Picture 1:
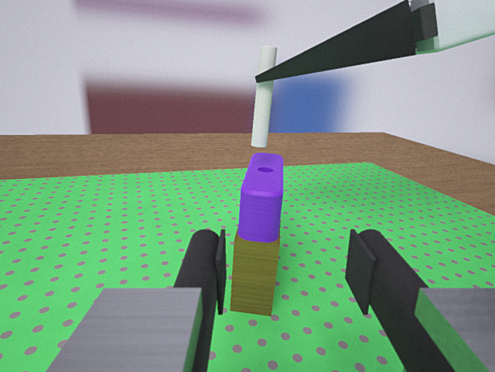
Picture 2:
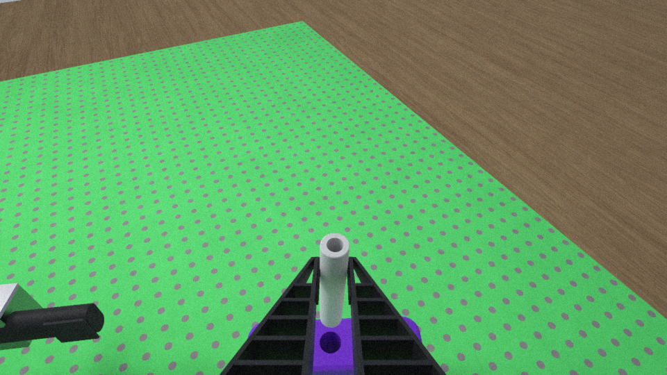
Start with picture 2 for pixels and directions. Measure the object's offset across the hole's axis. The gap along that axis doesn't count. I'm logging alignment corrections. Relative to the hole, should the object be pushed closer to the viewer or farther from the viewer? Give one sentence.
It should be pushed closer to the viewer.

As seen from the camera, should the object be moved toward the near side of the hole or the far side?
near

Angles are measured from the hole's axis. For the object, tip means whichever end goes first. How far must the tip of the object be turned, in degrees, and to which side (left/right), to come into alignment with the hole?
2 degrees, right

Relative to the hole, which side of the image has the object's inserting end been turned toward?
Left

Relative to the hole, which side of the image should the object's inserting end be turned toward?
Right
